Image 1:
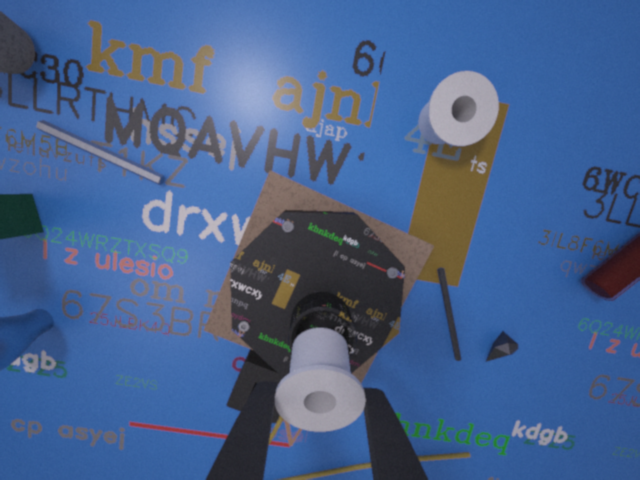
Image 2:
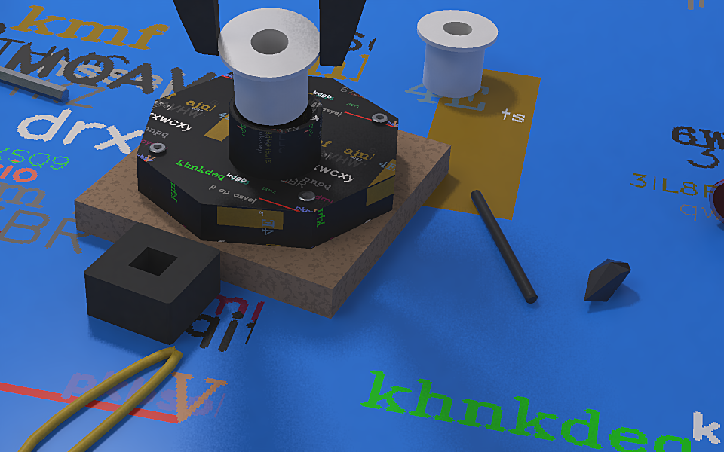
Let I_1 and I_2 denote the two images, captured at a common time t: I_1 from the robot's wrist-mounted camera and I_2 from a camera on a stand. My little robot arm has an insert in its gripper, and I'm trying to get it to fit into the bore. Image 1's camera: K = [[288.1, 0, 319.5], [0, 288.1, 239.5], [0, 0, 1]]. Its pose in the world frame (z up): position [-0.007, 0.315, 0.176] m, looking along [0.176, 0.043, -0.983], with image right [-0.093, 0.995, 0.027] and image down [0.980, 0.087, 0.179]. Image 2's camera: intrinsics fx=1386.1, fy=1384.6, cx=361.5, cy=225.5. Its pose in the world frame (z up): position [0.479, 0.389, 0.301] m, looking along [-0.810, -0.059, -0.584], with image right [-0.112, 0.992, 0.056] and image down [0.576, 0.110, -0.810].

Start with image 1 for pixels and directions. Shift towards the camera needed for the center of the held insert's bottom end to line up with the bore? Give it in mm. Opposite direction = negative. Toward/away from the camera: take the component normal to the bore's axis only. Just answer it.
2.5
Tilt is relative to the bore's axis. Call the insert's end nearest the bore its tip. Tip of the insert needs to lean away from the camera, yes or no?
Yes
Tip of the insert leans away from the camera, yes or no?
No
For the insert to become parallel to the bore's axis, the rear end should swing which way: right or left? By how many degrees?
Right, 2°
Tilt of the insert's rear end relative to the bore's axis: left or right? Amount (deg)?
Left, 2°
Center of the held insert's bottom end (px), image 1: [320, 349]
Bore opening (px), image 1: [322, 339]
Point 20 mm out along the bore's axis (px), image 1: [324, 364]
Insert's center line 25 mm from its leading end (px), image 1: [320, 398]
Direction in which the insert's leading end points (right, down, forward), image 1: [0.00, -0.41, 0.91]
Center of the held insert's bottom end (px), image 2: [271, 99]
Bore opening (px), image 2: [275, 106]
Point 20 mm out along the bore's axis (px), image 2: [277, 56]
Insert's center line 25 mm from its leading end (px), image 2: [269, 45]
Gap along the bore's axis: 4.3 mm
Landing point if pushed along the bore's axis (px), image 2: [271, 109]
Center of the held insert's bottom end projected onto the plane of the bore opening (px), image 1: [319, 344]
